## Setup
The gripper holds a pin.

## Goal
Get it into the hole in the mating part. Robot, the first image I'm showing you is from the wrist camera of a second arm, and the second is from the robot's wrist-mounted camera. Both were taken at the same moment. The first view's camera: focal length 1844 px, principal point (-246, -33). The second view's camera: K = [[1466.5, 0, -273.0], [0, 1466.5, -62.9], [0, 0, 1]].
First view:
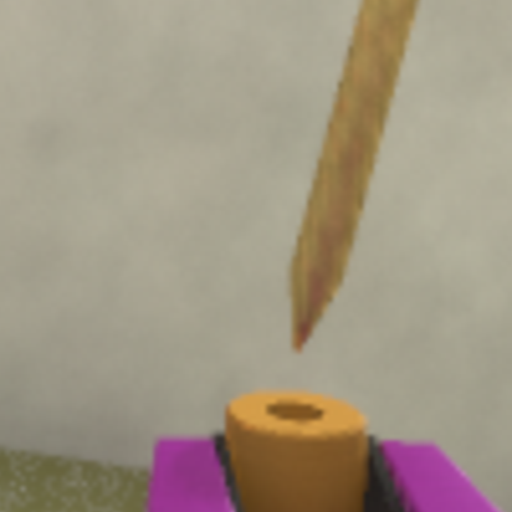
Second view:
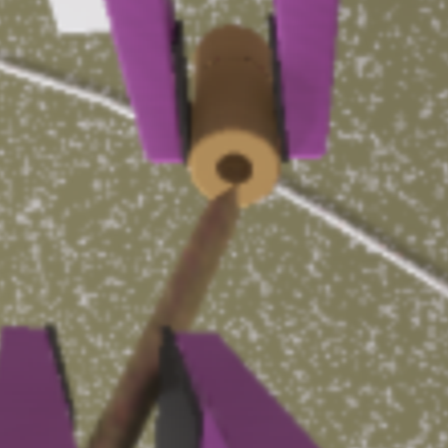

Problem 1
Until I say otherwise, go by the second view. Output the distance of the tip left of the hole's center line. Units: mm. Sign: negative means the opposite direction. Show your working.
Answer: Tip at (235, 187), hole at (234, 168)
Gap along the axis ≈ 6.1 mm
Pushed straight in, it lands at (234, 167)
Its miss has a component of 0.0 px left
Scale that way ≈ 6.95 px/mm
Offset = 0.0 / 6.95 = 0.0 mm
Final answer: 0.0
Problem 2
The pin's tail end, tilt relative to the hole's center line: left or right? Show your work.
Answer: Tip at (235, 187)
50 mm back along its center line: (134, 396)
If it were straight, that would be at (239, 388)
The difference has a component of 105.6 px left
At about 8.74 px/mm, that's 105.6 / 8.74 = 12.1 mm
Its tail end leans asin(12.1 / 50) = 14° that way, so its tip points right
Final answer: left
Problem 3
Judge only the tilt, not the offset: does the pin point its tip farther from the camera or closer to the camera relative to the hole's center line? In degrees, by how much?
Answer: closer, 4°
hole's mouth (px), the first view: (294, 411)
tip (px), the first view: (295, 350)
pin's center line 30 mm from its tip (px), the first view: (376, 51)
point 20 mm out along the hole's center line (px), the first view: (297, 209)
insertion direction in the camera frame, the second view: [0.30, -0.32, 0.90]
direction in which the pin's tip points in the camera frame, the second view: [0.51, -0.38, 0.77]
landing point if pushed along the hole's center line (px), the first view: (295, 412)
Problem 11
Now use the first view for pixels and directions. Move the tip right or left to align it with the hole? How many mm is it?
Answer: 0.0 mm
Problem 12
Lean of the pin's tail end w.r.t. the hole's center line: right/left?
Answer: right
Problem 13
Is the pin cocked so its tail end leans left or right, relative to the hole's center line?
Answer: right
